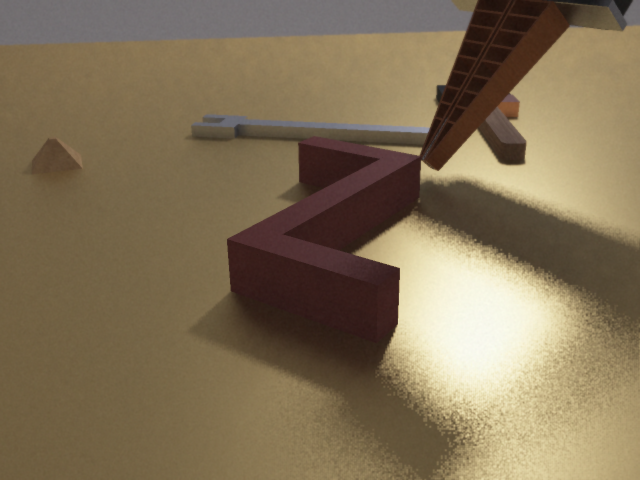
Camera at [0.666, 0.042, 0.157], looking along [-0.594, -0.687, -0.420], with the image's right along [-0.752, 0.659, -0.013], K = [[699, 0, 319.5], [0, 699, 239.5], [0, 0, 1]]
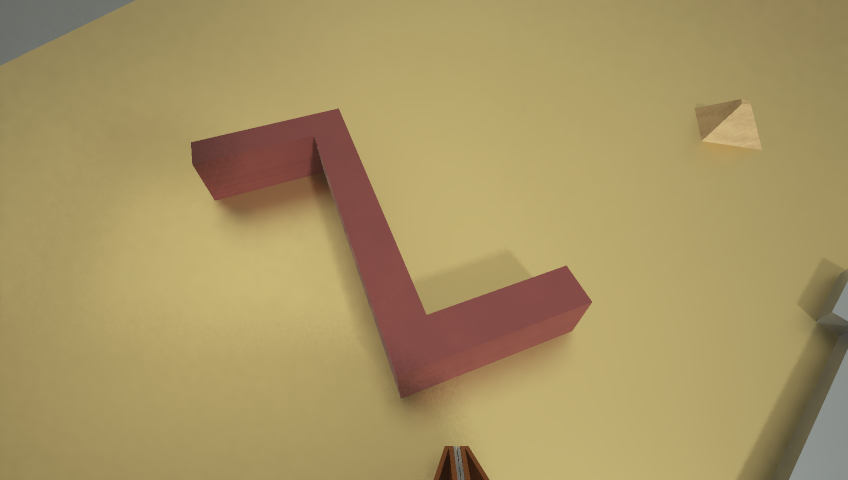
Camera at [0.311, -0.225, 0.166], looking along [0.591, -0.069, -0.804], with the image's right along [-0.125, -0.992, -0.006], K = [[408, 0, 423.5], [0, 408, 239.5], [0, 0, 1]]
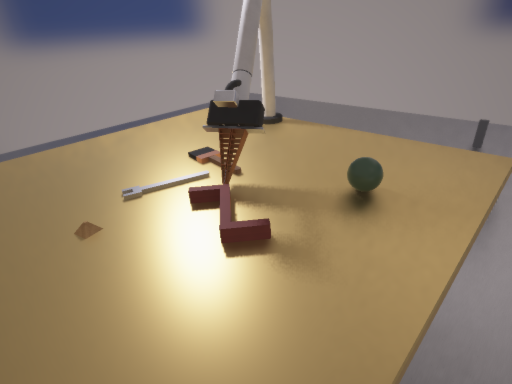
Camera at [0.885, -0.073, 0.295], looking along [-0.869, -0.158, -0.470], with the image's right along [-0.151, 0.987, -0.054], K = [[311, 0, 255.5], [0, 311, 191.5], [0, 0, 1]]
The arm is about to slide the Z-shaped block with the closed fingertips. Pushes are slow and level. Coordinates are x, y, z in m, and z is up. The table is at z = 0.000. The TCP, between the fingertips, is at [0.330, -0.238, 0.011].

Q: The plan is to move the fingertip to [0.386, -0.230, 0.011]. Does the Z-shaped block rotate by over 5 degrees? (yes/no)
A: no

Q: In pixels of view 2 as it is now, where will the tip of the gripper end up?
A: [414, 318]
